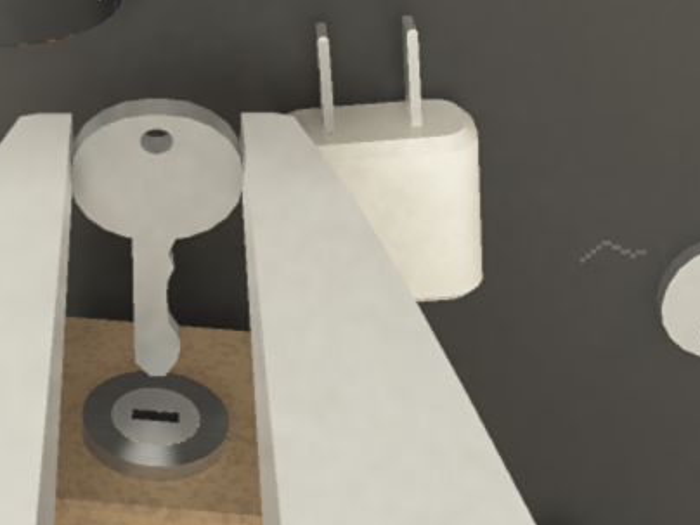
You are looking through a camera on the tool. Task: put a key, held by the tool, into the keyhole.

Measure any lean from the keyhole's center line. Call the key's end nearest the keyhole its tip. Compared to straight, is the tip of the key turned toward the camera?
No

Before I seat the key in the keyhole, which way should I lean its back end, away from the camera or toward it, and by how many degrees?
Away from the camera, by 16 degrees.

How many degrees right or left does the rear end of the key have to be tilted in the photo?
3° right.

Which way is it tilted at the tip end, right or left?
right

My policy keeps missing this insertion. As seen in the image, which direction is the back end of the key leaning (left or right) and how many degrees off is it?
Left, 3 degrees

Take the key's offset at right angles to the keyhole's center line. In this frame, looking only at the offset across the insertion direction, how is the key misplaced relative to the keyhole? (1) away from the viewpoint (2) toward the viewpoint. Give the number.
1
